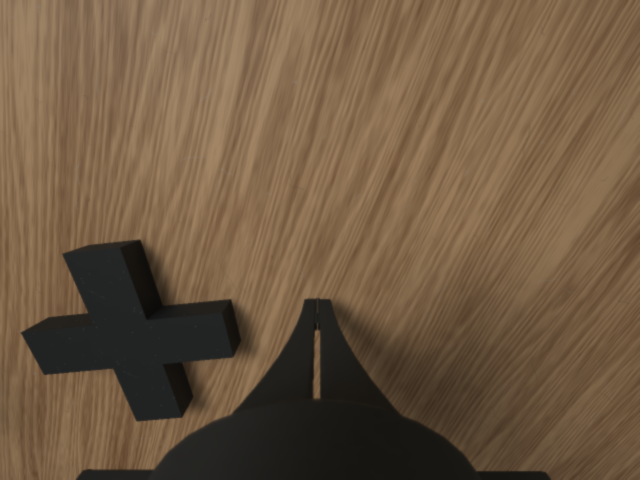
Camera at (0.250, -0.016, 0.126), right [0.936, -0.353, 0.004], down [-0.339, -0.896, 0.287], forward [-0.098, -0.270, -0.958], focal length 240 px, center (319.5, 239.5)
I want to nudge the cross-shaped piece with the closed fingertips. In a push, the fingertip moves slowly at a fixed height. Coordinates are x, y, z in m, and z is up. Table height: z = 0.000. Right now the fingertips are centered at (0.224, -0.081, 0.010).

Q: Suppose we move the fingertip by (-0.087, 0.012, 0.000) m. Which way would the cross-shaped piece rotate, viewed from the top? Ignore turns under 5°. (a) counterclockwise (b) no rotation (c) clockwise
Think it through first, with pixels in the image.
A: The push goes from (317, 301) to (167, 332).
In the image, it goes mostly left.
The center of mass is at (138, 336). Projected to the push's height, it's at (134, 340).
The push's line passes through the center of mass.
Pushing left, through the center of mass, slides it with almost no turn.
Answer: b

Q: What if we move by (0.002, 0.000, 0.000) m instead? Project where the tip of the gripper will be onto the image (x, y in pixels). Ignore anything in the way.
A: (321, 300)
